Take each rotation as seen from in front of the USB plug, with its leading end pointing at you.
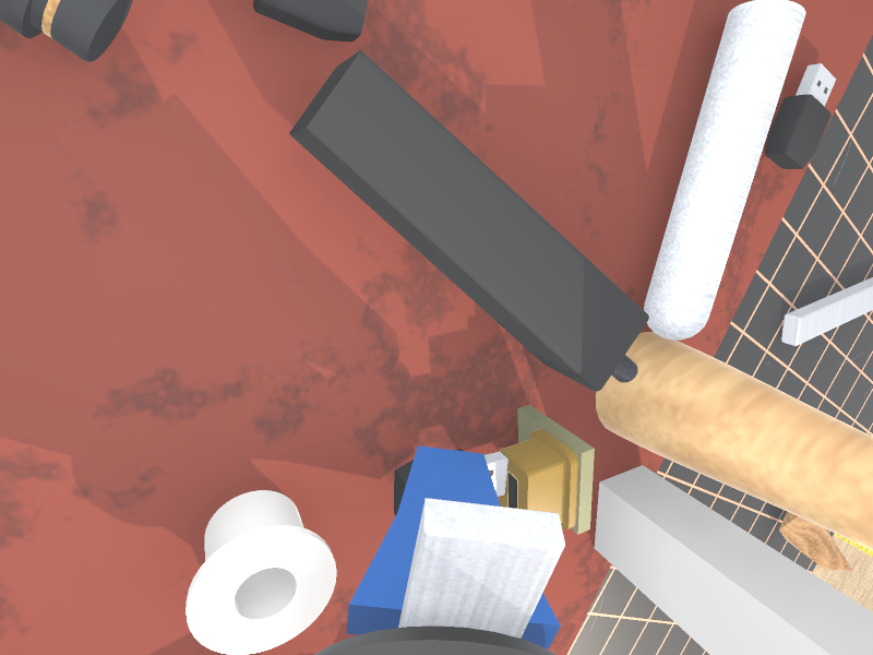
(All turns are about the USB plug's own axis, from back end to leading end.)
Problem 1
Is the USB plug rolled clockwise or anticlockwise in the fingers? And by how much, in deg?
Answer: 18° clockwise
